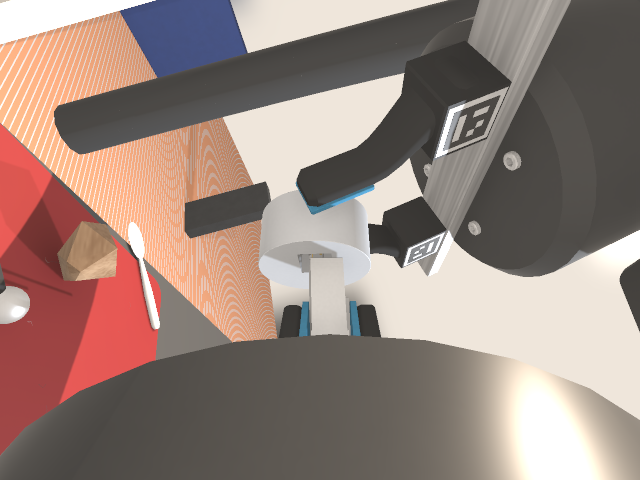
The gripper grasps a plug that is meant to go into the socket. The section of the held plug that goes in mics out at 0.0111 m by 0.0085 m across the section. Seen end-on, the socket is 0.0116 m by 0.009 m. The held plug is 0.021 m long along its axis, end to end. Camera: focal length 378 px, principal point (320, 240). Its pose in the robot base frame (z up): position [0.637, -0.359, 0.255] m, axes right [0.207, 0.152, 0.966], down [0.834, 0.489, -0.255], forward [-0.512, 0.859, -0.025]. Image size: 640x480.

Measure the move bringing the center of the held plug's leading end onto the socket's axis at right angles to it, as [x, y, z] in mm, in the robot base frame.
[-0.5, -0.3, -2.4]
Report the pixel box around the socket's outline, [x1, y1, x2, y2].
[297, 253, 333, 272]
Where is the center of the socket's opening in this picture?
(315, 263)
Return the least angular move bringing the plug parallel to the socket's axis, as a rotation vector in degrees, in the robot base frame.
[-1, 1, -3]
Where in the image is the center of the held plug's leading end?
(325, 265)
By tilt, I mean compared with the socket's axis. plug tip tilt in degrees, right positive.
-2
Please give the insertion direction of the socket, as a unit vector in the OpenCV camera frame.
[0.00, -0.87, 0.50]
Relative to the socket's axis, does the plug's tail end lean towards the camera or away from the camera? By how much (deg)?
3° away
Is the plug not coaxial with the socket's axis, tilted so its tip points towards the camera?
Yes
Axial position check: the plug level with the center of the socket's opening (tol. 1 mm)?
Yes
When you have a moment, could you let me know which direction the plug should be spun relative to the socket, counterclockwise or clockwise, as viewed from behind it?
Counterclockwise
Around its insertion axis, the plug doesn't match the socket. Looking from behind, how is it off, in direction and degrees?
Clockwise by 7°
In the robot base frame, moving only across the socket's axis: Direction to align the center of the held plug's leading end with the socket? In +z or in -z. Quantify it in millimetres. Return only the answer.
2 mm -z
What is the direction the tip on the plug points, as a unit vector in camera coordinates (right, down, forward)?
[-0.03, -0.89, 0.45]
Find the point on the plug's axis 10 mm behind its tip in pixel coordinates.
(326, 300)
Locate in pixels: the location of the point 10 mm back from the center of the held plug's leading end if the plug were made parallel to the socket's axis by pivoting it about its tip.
(325, 299)
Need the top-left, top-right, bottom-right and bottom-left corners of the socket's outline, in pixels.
(297, 254), (331, 253), (333, 271), (301, 272)
